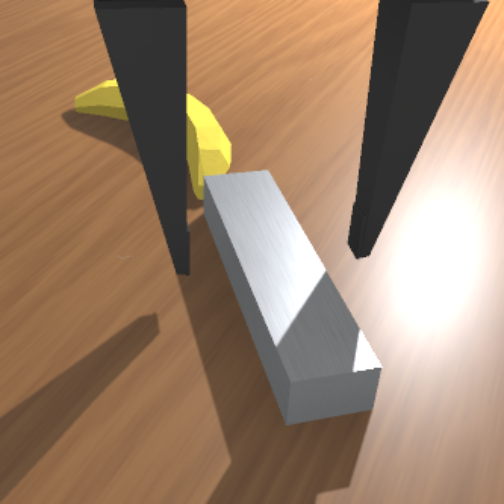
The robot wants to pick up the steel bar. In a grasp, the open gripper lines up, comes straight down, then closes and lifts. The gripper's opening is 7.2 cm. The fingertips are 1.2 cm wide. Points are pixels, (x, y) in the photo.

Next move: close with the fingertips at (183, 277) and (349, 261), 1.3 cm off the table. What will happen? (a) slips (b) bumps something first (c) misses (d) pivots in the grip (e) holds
e
